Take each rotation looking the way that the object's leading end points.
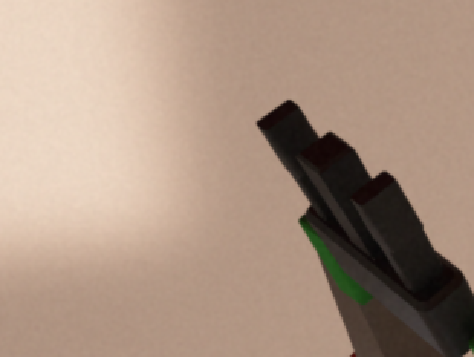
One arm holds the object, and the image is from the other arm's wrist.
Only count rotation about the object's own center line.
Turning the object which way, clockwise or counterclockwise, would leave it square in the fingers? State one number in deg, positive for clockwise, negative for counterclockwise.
+5

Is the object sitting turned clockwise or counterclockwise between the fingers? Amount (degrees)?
Counterclockwise, 5 deg
